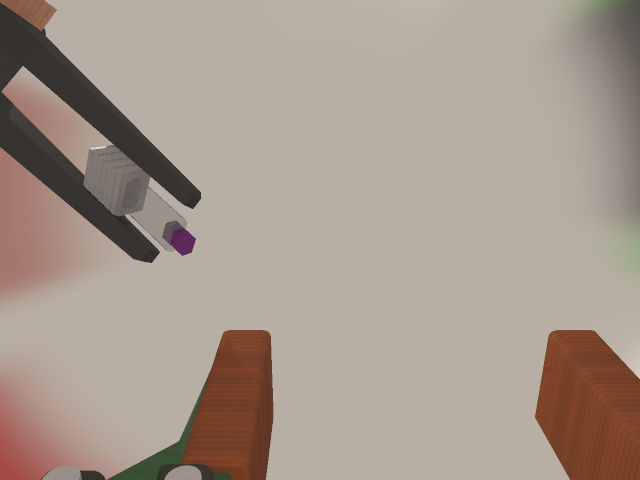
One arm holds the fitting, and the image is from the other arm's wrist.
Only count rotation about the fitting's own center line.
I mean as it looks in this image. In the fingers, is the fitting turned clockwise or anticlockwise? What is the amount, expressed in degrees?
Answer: 32° anticlockwise
